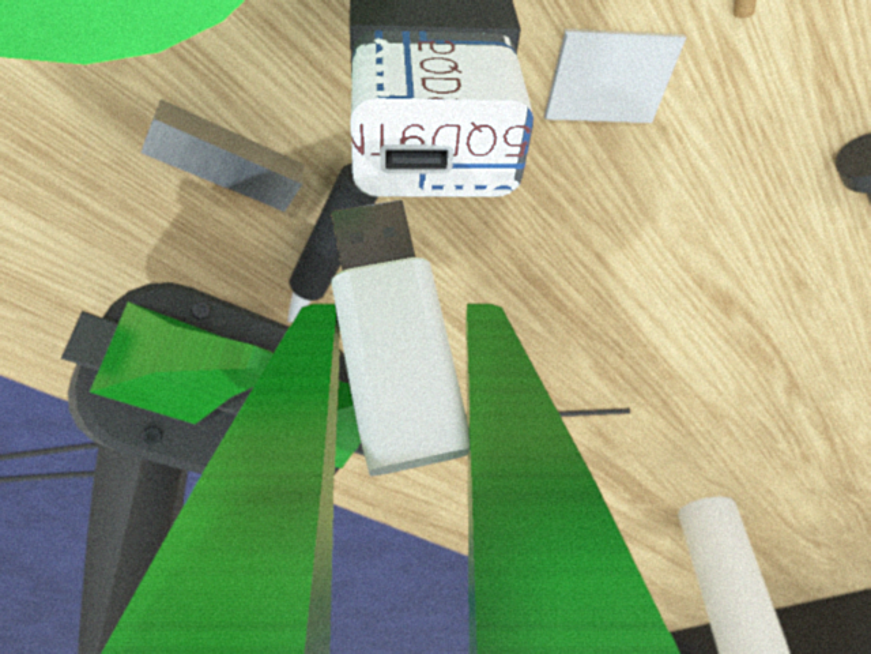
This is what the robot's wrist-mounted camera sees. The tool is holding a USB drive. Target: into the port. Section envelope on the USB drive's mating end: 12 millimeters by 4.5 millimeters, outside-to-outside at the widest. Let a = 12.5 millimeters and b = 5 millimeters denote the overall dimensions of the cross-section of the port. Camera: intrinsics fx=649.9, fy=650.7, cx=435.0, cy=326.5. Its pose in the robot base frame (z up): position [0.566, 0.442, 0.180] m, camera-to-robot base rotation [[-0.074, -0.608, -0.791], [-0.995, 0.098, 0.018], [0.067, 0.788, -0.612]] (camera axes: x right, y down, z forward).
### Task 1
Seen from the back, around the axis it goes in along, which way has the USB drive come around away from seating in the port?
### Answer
Counterclockwise

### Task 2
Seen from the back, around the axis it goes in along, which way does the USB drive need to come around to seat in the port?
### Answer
Clockwise

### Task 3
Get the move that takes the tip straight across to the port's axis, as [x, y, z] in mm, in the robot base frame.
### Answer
[-8.0, -8.6, 0.0]

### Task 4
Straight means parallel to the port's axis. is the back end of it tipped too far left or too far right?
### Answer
right

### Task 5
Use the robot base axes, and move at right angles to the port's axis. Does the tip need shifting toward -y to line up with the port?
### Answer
Yes

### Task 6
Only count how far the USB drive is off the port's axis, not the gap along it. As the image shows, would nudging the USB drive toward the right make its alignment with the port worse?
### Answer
No

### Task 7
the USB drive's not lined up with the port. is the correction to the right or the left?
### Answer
to the right

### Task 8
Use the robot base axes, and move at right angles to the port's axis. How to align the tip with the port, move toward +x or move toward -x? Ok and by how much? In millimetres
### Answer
8.0 mm -x

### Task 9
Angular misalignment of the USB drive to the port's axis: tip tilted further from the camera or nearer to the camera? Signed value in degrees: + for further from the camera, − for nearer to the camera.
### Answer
-18.7

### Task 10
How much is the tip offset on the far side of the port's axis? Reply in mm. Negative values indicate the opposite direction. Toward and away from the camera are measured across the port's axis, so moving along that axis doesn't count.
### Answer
-7.2

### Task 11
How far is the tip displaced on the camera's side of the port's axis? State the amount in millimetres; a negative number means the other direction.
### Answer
7.2

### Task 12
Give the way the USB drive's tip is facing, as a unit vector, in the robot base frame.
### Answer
[0.33, 0.13, -0.93]

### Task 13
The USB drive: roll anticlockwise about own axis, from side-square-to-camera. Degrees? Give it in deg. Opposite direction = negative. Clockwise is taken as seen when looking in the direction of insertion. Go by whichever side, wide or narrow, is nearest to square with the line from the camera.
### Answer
-3.3

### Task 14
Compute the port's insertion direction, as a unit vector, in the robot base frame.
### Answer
[0.00, 0.00, -1.00]
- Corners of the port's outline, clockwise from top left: (385, 148), (448, 149), (447, 169), (385, 169)
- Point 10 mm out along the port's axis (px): (419, 192)
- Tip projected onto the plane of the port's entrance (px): (367, 129)
